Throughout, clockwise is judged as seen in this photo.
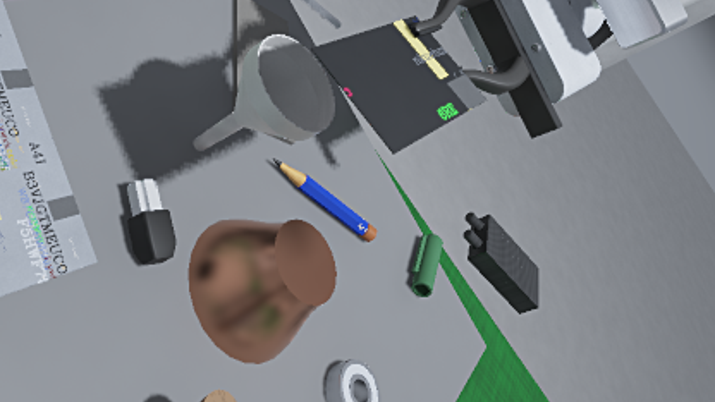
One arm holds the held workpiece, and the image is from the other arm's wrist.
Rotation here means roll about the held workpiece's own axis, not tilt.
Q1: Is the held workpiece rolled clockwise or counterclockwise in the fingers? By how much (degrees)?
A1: 15 deg counterclockwise

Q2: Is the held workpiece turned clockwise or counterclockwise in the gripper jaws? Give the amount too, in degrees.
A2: 15 deg counterclockwise

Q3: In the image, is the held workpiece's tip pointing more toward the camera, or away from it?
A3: toward
